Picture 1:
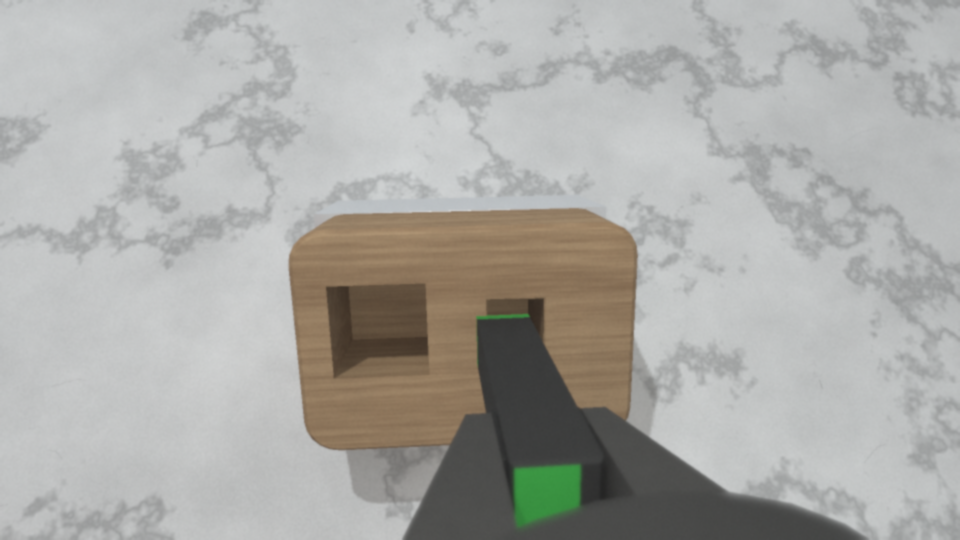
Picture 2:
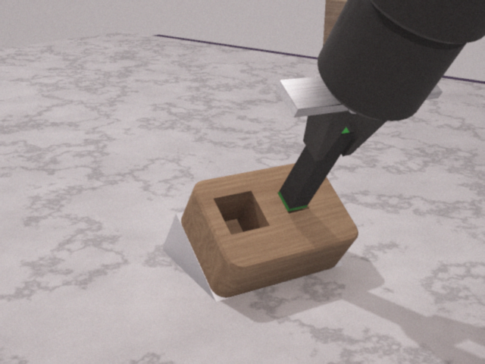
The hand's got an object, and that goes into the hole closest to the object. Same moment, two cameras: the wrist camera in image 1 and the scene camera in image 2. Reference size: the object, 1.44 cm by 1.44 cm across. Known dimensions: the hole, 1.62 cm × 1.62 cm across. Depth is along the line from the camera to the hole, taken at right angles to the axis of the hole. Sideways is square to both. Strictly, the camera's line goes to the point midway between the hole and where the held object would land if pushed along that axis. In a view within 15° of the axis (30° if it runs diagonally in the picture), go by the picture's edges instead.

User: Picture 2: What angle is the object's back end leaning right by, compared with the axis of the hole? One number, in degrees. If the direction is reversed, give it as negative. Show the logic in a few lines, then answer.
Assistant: Tip at (291, 201)
30 mm back along its center line: (309, 171)
If it were straight, that would be at (308, 172)
The difference has a component of 0.3 px right
At about 1.66 px/mm, that's 0.3 / 1.66 = 0.2 mm
Its back end leans asin(0.2 / 30) = 0° that way
Final answer: 0
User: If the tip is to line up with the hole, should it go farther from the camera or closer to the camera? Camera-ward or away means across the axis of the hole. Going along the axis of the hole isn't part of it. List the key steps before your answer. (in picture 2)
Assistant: Picture 2: tip at (291, 201), hole at (293, 200)
Picture 1: tip at (502, 338), hole at (516, 326)
Let g be the gap along the axis, d the offset away from picture 2's camera, and s the offset to the right in picture 2
s ≈ -1.0 mm
In picture 2 it looks -1.0 mm out along the axis: 0.68 g + 0.74 d = -1.0
In picture 1 it looks -4.8 mm across the axis (right is positive): 0.95 d + 0.32 s = -4.8
Solving: g = 3.7 mm, d = -4.7 mm
Final answer: farther
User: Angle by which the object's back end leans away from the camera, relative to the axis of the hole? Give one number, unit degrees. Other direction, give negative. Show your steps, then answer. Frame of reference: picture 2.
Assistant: Tip at (291, 201)
30 mm back along its center line: (309, 171)
If it were straight, that would be at (308, 172)
The difference has a component of 0.7 px farther from the camera
At about 1.17 px/mm, that's 0.7 / 1.17 = 0.6 mm
Its back end leans asin(0.6 / 30) = 1° that way, so its tip points closer to the camera
Final answer: 1
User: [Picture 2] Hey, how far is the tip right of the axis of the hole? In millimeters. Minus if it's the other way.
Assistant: -1.0
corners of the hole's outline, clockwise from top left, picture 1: (487, 300), (544, 298), (543, 352), (488, 354)
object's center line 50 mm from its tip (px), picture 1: (531, 428)
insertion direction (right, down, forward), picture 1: [-0.06, -0.23, 0.97]
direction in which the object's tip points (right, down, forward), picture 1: [-0.08, -0.22, 0.97]
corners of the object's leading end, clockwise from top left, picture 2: (278, 194), (295, 191), (304, 207), (287, 211)
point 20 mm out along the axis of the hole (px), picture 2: (305, 182)
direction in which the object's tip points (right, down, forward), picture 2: [-0.31, 0.61, 0.73]
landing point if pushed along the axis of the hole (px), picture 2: (289, 204)
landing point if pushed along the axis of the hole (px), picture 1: (500, 334)
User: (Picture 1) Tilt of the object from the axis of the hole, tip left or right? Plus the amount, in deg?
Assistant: left, 1°
